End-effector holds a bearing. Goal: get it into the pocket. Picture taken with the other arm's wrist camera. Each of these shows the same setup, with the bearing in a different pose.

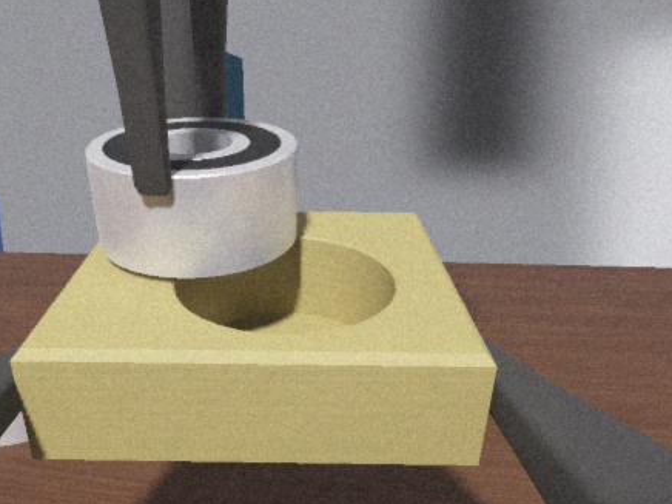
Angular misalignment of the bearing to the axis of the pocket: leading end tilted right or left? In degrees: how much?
1° right
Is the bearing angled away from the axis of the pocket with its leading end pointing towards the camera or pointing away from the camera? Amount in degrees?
2° away
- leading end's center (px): x=199, y=232

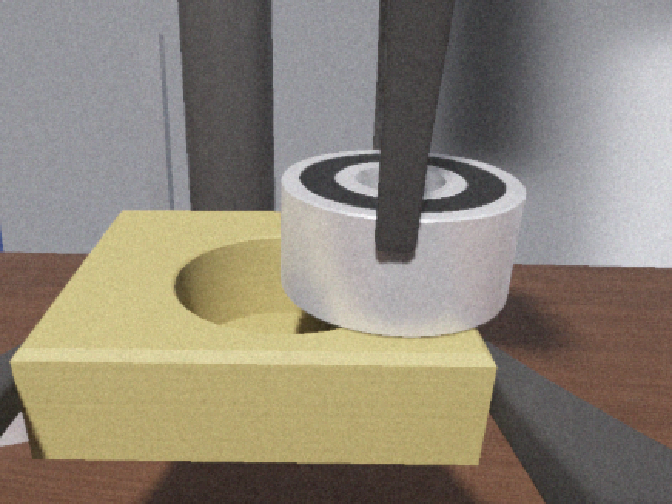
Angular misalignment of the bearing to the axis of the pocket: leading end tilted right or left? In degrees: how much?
0°
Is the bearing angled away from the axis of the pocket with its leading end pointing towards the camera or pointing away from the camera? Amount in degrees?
0°
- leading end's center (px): x=390, y=279

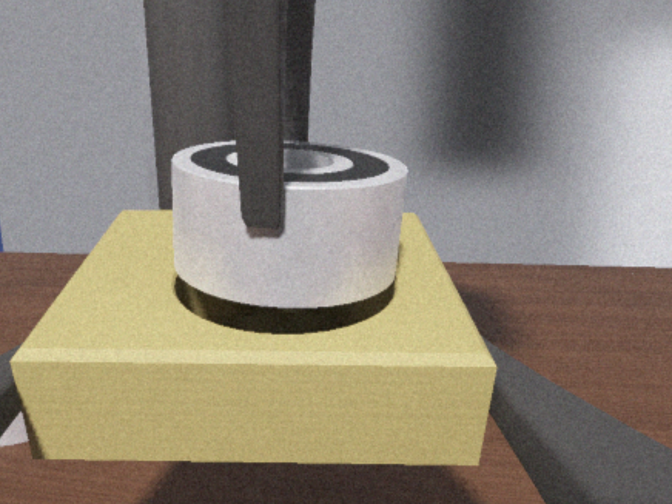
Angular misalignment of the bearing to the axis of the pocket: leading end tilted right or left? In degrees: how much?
2° left
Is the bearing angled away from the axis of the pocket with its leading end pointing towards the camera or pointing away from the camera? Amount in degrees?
4° towards
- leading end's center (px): x=285, y=262

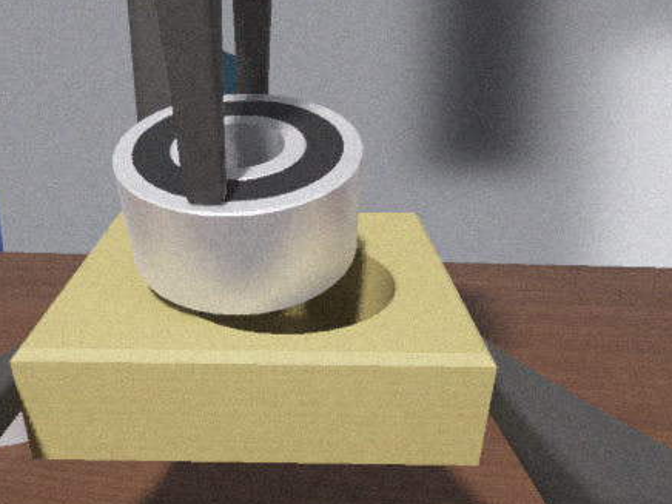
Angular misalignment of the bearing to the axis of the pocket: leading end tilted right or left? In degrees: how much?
2° right
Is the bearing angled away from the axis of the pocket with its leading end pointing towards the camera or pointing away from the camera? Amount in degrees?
14° away
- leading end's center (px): x=245, y=239

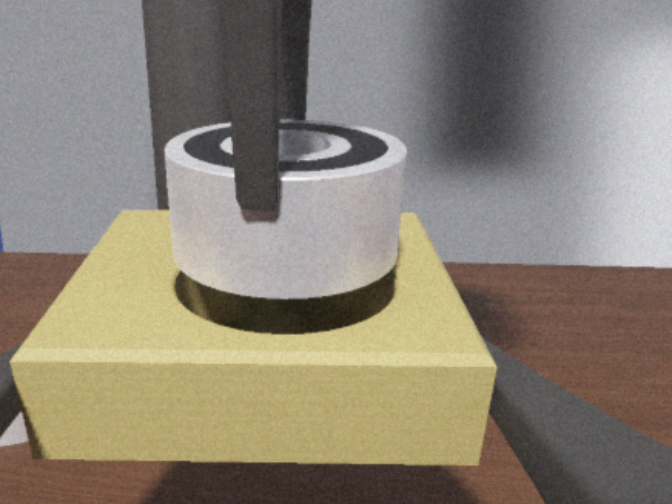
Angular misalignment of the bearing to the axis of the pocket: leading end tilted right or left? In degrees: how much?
0°
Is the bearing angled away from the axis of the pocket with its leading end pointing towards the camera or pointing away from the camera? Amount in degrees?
0°
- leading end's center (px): x=285, y=247

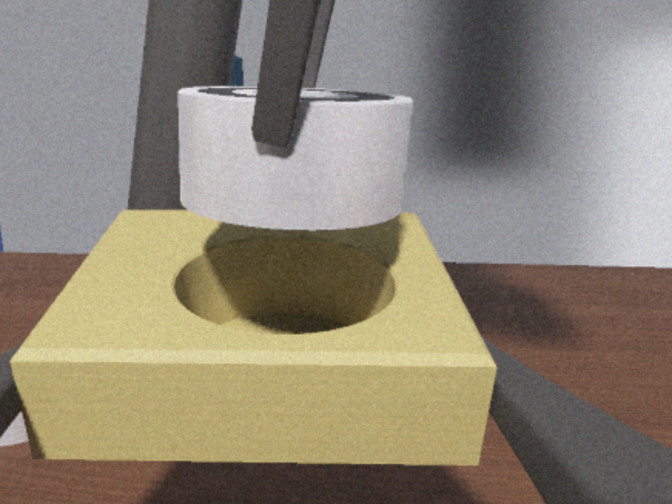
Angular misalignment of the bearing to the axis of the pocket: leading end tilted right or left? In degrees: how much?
2° left
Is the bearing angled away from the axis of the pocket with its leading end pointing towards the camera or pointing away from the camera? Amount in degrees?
6° towards
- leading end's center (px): x=291, y=200

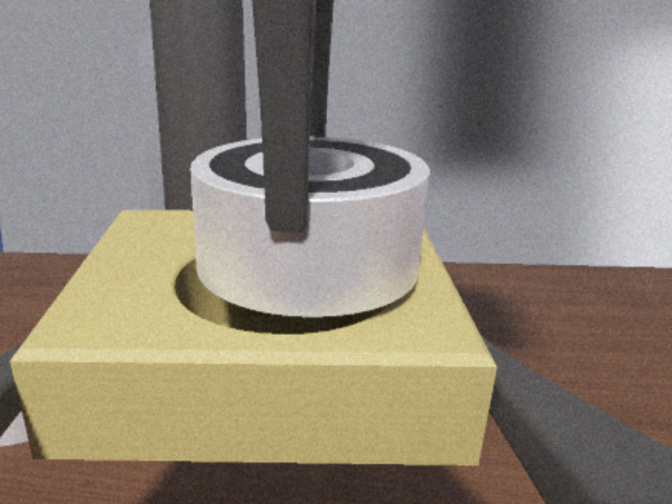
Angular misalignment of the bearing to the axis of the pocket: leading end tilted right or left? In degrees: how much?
0°
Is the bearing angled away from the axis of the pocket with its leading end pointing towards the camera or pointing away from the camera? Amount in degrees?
0°
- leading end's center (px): x=306, y=263
